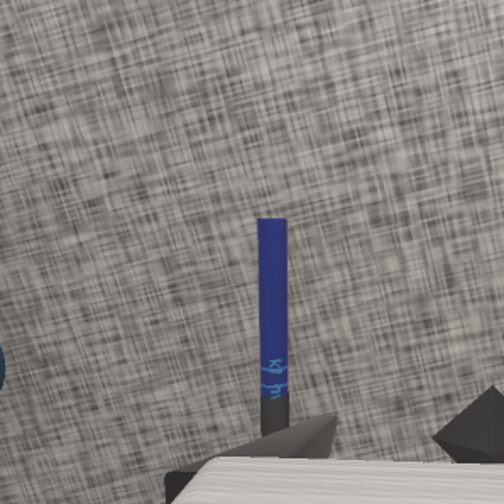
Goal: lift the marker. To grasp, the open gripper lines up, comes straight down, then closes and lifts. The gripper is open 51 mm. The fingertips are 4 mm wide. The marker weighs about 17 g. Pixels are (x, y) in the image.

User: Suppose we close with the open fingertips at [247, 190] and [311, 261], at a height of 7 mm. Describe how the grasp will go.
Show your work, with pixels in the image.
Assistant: Way in: clear.
The fingers overlap it by 9 mm from their tips.
They meet a corner or a slope.
That's too steep for friction to hold.
Answer: It slips out as the fingers close.
